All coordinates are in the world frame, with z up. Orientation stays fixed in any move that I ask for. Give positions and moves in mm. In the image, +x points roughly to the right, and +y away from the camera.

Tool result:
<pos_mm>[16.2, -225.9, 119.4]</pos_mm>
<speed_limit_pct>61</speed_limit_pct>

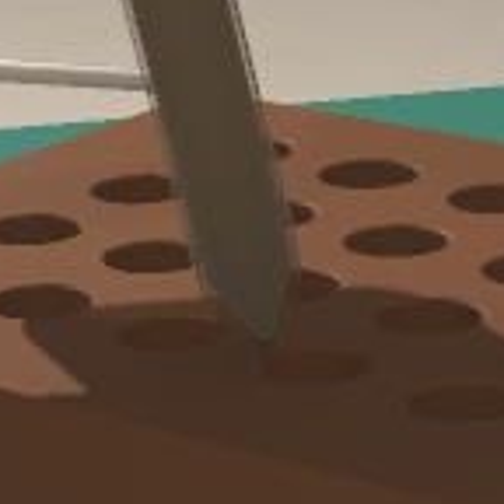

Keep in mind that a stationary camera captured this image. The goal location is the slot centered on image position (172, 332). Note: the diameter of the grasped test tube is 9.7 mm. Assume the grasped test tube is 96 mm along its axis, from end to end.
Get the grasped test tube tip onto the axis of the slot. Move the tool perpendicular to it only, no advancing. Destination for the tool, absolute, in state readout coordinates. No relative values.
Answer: [7.8, -220.6, 119.4]
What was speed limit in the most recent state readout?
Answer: 61%
